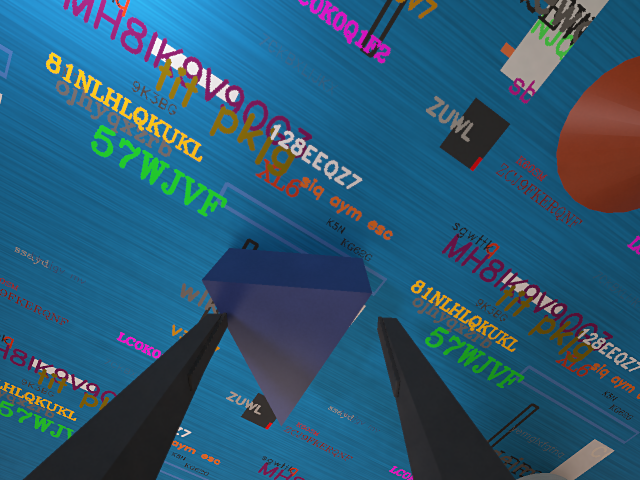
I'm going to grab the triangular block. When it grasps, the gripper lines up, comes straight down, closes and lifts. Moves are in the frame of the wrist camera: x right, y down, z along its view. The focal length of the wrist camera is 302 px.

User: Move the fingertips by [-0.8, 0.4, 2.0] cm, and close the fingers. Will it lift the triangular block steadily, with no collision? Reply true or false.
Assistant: true

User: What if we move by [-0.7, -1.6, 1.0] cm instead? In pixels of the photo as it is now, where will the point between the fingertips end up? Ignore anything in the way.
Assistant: [288, 281]

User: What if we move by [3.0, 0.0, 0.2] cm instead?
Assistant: [367, 319]

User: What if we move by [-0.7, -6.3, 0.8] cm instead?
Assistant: [288, 184]

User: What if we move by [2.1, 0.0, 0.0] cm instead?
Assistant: [348, 320]
